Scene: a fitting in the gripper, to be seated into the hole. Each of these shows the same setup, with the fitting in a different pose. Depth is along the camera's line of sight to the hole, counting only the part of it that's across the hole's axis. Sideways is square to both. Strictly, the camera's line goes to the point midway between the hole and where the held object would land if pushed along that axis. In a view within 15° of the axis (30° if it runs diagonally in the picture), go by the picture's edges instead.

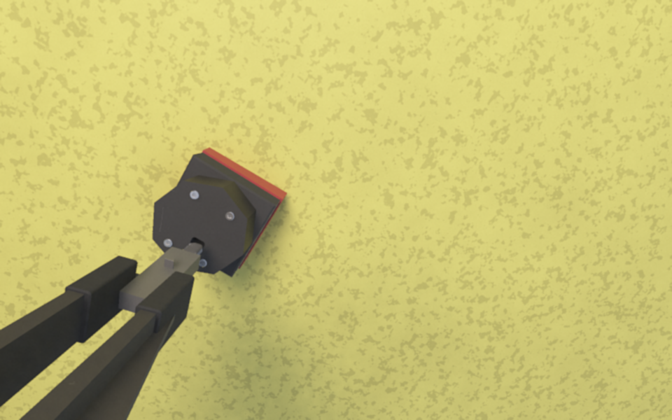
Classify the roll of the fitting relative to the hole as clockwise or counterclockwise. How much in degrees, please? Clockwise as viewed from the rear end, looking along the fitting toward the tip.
counterclockwise, 16°
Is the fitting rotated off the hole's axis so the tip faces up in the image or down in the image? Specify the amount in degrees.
up, 7°
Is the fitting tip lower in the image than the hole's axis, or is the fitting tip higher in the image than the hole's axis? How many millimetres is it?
higher, 1.4 mm
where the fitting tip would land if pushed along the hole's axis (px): (203, 240)

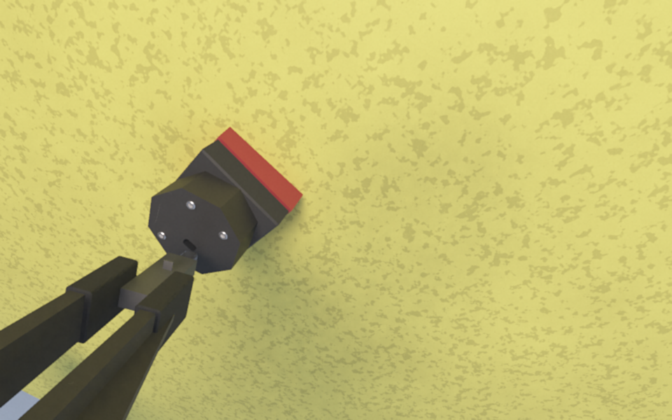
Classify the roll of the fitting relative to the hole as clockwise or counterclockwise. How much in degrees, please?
counterclockwise, 32°
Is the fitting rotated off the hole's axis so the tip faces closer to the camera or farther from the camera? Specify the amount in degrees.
farther, 21°
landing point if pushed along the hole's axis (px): (195, 250)

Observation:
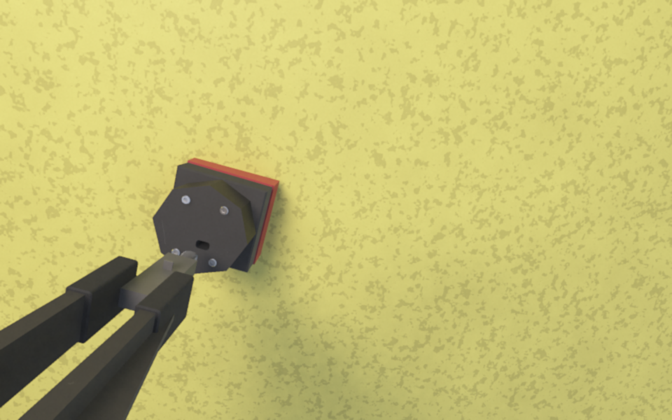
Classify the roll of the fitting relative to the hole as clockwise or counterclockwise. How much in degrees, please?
0°
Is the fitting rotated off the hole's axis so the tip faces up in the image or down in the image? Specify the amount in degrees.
0°
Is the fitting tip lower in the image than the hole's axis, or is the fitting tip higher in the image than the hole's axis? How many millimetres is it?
0.0 mm
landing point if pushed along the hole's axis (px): (202, 245)
